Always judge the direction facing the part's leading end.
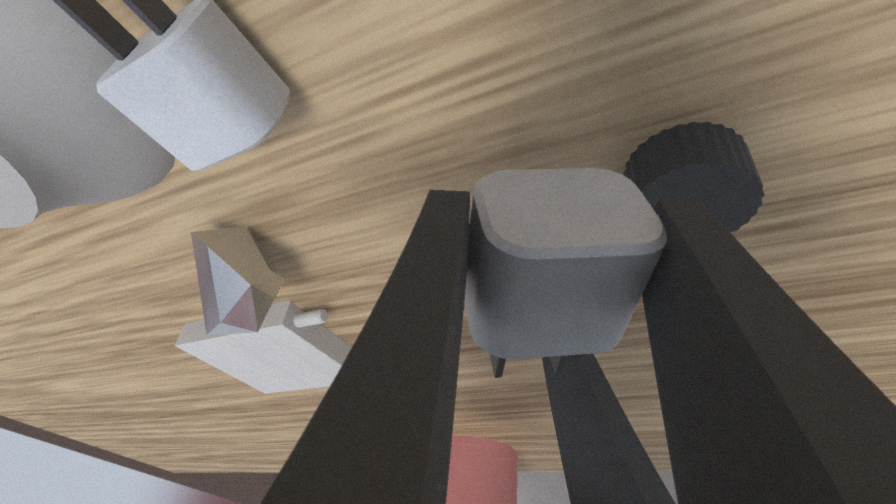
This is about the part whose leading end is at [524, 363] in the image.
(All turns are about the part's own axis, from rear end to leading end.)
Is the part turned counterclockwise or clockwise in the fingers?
Clockwise

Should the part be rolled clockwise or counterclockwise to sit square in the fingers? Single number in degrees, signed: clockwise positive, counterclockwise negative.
-13
